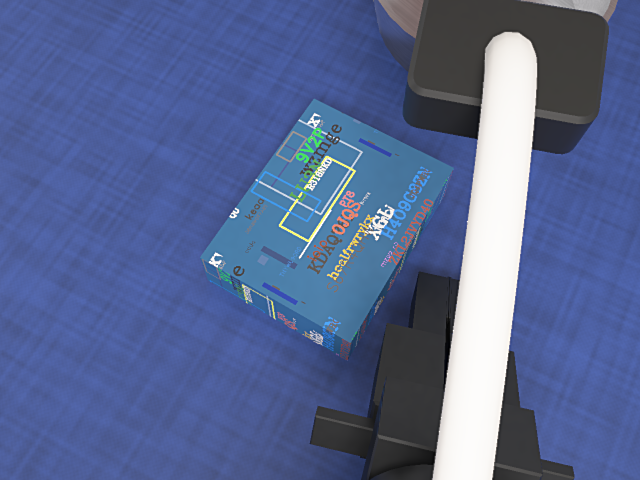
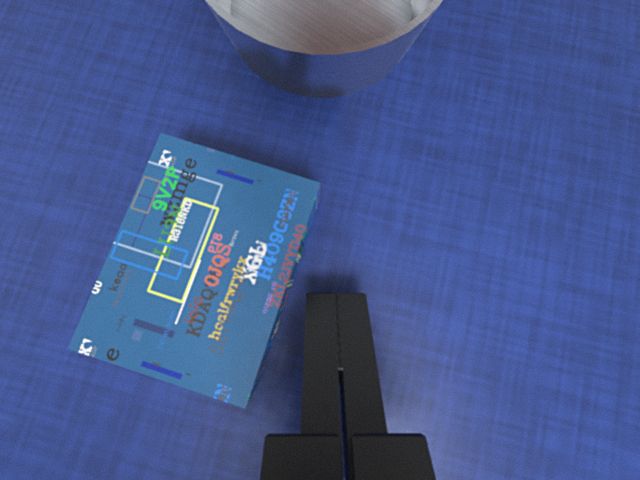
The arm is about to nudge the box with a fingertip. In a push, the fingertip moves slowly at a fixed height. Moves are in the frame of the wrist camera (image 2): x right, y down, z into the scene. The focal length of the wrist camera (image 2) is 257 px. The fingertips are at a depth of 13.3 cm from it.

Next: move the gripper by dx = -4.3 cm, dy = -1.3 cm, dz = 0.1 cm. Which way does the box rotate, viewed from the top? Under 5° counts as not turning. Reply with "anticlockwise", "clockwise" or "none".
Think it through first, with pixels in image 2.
The push goes from [334, 301] to [252, 276].
In image 2, it goes mostly left.
The center of mass is at [213, 262]. Projected to the push's height, it's at [218, 263].
The push's line passes through the center of mass.
Pushing left, through the center of mass, slides it with almost no turn.
Answer: none

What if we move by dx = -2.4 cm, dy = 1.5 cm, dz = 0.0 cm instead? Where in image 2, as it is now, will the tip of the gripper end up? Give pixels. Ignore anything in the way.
[289, 330]

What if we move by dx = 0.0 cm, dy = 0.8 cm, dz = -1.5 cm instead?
[336, 327]
